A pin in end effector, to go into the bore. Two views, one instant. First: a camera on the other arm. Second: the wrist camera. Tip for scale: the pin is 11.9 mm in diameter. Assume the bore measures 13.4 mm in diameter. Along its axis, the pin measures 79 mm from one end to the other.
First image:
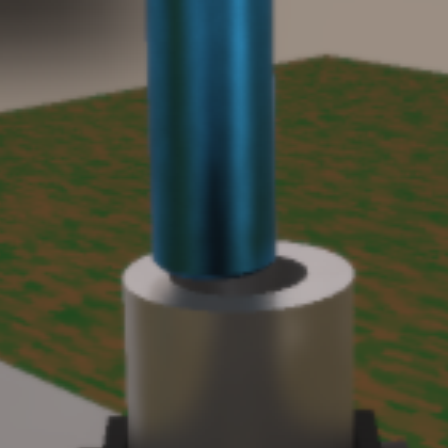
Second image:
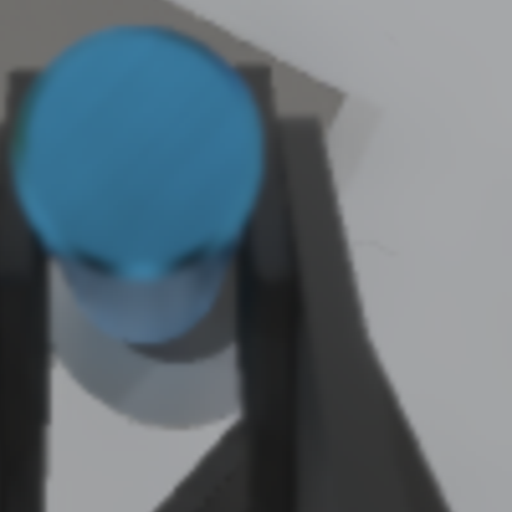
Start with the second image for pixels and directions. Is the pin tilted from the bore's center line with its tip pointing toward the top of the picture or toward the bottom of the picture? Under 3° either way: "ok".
ok

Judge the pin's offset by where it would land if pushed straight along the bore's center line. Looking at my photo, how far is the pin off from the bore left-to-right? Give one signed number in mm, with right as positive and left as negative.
-3 mm

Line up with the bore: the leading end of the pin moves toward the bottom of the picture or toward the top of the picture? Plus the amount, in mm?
Down, 1 mm
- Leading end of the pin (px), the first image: (214, 262)
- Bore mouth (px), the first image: (238, 273)
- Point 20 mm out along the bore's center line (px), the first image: (235, 69)
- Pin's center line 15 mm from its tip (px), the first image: (211, 109)
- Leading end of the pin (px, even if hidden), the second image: (144, 262)
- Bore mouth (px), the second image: (178, 271)
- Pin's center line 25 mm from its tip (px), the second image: (143, 236)
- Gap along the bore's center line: 2 mm
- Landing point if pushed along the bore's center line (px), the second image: (145, 263)
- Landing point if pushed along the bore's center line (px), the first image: (215, 278)

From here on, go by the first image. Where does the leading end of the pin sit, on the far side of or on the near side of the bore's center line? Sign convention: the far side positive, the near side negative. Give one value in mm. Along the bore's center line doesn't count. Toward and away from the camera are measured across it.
-1

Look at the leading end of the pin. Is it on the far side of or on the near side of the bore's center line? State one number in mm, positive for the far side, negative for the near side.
-1
